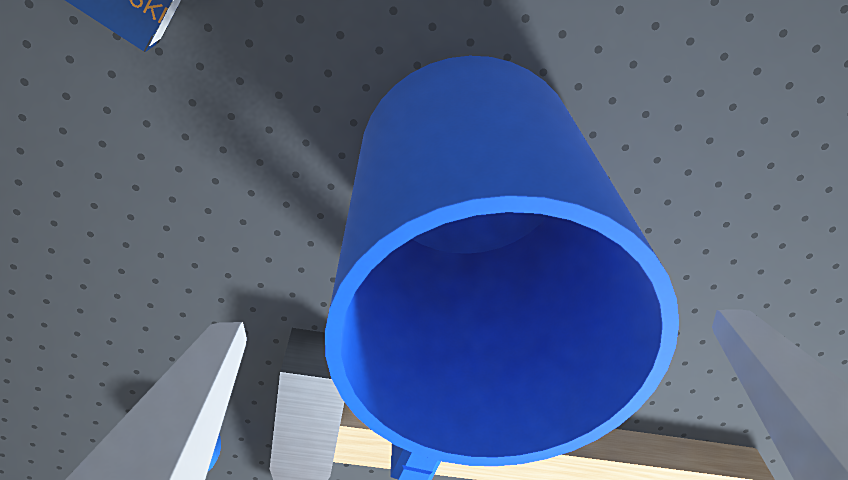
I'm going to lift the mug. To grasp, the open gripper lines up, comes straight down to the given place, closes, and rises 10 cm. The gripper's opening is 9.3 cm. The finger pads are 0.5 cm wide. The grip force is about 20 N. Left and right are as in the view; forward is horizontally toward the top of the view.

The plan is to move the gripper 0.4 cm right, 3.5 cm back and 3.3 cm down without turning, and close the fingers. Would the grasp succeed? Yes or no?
Yes

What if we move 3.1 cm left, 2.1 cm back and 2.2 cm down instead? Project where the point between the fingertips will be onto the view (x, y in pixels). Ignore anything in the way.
[341, 334]

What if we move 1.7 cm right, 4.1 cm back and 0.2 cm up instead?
[543, 468]
